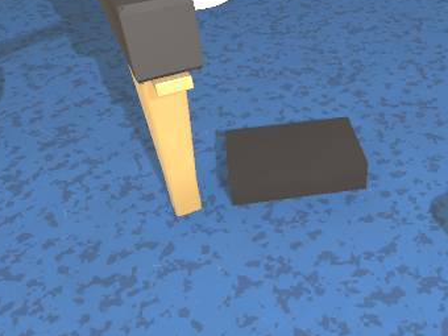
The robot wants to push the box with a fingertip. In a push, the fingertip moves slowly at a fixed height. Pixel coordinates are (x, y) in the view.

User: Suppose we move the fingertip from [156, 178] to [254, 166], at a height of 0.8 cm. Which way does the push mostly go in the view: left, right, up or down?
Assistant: right

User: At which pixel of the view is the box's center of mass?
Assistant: [293, 158]

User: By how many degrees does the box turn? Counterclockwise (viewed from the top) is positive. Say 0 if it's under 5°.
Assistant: 0
